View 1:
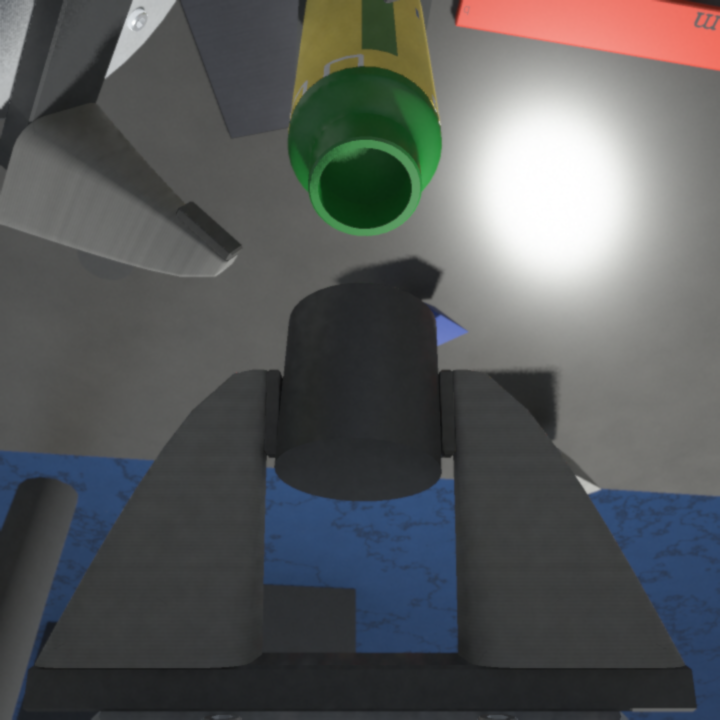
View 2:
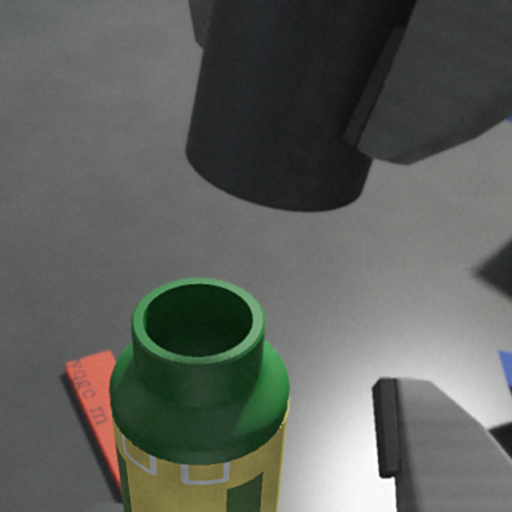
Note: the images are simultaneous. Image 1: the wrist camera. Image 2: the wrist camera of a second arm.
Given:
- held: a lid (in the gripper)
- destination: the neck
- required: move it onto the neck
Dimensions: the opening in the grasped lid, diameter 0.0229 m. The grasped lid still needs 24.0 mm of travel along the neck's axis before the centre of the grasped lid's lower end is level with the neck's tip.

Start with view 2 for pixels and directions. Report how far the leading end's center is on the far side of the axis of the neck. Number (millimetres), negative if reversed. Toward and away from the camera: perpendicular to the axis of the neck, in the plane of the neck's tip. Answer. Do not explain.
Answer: 8
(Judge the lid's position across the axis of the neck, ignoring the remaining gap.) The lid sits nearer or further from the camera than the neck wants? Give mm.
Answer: Further, 8 mm.
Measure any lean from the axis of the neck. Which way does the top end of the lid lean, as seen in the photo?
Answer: Right
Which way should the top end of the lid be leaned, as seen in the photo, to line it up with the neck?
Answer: Left
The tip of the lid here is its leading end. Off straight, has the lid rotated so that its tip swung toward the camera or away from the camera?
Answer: Toward the camera
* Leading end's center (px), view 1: [362, 326]
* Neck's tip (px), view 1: [365, 190]
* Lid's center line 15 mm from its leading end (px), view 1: [360, 398]
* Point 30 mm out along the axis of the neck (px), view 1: [366, 292]
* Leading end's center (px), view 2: [274, 166]
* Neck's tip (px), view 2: [197, 318]
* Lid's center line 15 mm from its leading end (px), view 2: [300, 67]
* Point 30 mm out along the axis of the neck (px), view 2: [195, 156]
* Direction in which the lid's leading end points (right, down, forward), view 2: [-0.17, 0.76, 0.63]
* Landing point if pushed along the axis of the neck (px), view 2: [266, 290]
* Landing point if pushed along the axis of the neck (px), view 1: [362, 246]
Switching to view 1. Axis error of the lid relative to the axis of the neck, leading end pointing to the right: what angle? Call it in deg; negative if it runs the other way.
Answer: 2
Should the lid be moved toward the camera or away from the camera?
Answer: toward the camera
